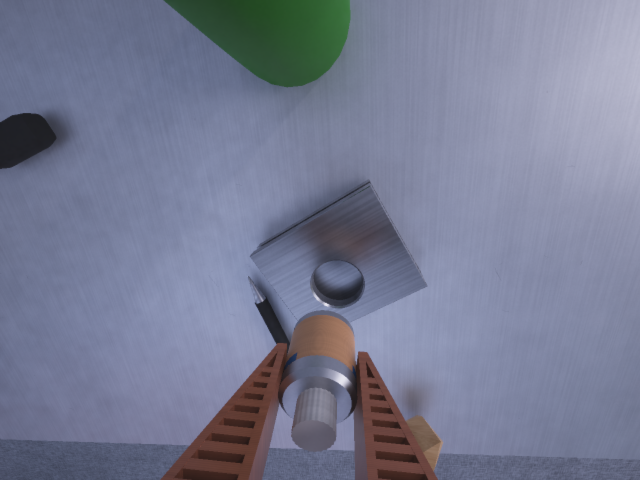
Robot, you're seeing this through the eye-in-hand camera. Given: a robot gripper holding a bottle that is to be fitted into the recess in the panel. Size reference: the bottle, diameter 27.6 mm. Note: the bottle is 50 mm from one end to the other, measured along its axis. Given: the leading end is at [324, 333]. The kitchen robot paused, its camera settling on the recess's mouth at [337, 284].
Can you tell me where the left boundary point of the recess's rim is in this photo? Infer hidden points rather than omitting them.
[311, 281]
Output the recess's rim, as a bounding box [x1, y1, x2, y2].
[311, 261, 363, 306]
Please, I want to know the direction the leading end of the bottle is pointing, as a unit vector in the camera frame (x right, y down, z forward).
[0.05, -0.37, 0.93]
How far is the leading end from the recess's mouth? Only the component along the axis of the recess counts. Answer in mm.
35.7 mm
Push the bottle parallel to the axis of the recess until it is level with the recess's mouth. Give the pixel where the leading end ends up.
[330, 294]
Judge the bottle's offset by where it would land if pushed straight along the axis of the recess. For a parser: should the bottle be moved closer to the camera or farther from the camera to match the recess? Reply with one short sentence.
It should be moved closer to the camera.
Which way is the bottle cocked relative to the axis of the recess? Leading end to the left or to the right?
Left
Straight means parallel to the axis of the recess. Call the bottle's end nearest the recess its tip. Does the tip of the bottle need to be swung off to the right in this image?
Yes.
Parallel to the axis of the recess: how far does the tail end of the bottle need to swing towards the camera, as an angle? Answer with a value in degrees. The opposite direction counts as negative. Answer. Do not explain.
0.0
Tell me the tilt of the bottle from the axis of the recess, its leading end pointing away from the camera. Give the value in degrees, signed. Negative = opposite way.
0.0
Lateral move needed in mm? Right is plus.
3.3 mm
